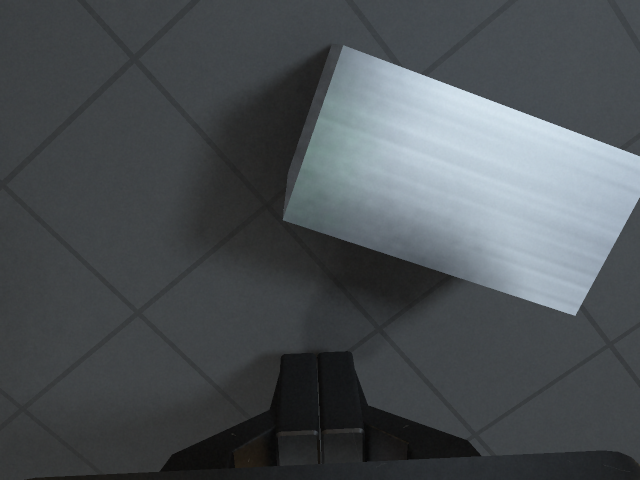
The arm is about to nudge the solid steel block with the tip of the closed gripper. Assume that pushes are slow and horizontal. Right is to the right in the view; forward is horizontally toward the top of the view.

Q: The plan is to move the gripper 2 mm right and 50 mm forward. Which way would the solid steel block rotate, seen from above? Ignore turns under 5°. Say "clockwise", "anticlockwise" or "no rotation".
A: clockwise
